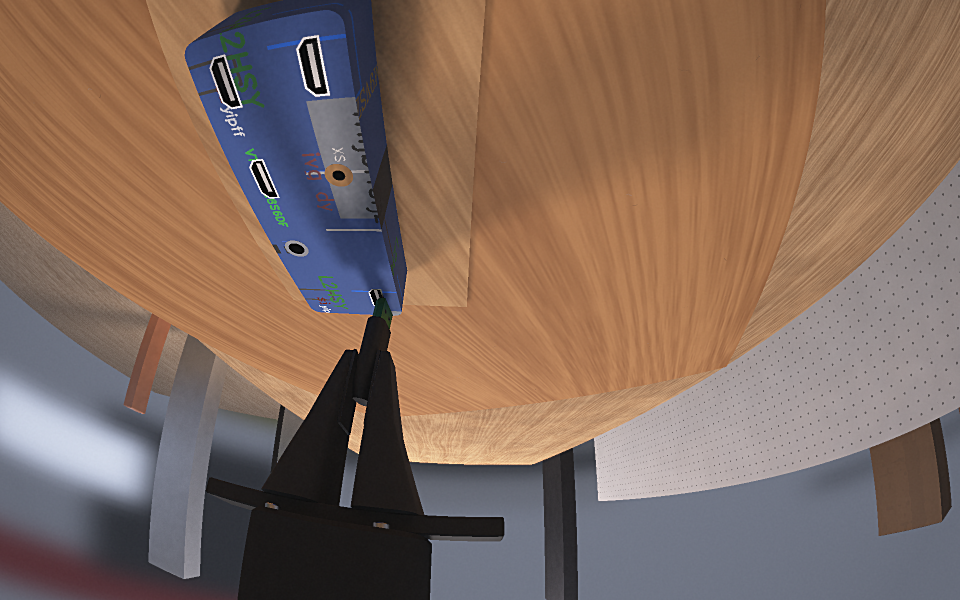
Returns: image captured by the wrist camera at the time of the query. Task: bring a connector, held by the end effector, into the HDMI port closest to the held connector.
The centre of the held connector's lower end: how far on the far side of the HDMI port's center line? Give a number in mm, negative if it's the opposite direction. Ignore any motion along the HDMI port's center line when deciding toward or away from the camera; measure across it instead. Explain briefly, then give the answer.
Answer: Tip at (384, 306), HDMI port at (377, 298)
Gap along the axis ≈ 0.3 mm
Pushed straight in, it lands at (384, 305)
Its miss has a component of 5.3 px away from the camera
Scale that way ≈ 1.17 px/mm
Offset = 5.3 / 1.17 = 4.5 mm
=> 4.5
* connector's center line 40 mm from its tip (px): (363, 397)
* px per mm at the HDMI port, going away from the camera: 1.2
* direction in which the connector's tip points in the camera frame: [0.08, -0.85, 0.53]
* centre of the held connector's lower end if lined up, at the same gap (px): (377, 299)
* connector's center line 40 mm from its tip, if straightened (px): (372, 398)
